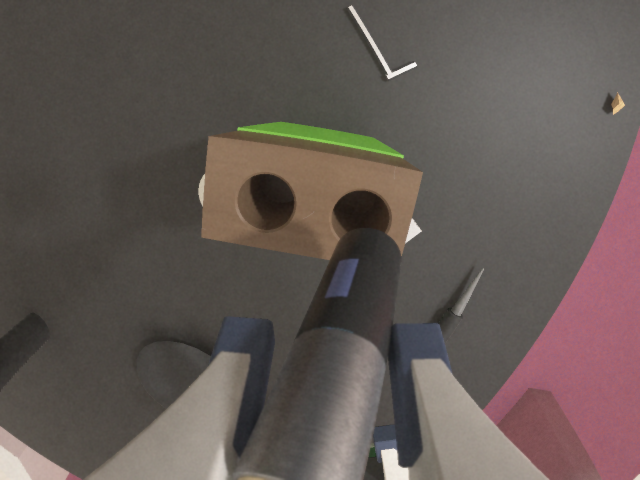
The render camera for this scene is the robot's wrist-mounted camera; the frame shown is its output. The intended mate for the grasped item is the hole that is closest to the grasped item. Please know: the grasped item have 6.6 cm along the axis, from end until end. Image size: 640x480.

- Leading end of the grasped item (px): x=368, y=256
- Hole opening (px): x=360, y=219
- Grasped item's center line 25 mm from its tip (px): x=350, y=319
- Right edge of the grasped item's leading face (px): x=401, y=253
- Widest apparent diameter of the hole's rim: 58 px
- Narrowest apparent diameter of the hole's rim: 55 px
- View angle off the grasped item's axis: 34°
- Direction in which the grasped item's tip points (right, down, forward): [0.26, -0.50, 0.83]
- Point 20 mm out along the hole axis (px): x=365, y=241
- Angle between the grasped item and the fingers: 13°
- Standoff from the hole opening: 19 mm
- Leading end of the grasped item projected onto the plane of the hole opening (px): x=362, y=232
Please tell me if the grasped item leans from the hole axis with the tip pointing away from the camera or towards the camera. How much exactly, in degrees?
7° towards
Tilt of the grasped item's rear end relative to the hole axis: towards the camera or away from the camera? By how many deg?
7° away
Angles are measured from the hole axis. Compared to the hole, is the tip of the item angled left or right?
Right.
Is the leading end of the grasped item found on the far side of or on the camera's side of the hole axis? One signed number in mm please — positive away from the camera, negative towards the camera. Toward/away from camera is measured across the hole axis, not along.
5
